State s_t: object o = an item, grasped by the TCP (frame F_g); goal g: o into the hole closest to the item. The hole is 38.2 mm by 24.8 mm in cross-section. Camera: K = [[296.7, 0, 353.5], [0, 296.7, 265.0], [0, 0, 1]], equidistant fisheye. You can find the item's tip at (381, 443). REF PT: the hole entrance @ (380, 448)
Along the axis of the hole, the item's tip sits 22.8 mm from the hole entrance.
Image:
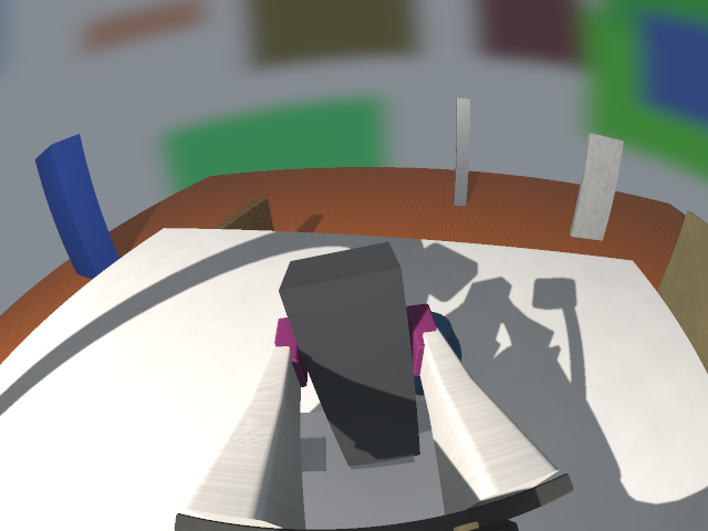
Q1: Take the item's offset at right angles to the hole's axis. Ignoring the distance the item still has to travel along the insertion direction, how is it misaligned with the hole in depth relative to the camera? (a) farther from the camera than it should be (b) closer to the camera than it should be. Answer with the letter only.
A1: b
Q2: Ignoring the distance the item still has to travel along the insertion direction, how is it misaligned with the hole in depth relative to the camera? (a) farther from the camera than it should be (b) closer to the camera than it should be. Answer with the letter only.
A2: b
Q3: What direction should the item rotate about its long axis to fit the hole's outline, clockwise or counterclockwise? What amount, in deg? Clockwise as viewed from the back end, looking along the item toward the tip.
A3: 0°
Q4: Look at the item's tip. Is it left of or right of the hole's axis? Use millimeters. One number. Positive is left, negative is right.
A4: -0.7
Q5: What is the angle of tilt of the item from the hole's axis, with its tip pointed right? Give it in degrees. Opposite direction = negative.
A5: 7
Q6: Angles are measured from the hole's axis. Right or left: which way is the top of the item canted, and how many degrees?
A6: Left, 7 degrees
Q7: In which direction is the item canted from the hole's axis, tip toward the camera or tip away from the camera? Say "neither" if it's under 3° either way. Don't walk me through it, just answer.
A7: Toward
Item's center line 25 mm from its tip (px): (375, 417)
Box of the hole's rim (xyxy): [348, 427, 415, 469]
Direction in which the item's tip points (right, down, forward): [0.19, 0.90, 0.39]
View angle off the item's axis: 32°
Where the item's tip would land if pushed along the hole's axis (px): (381, 457)
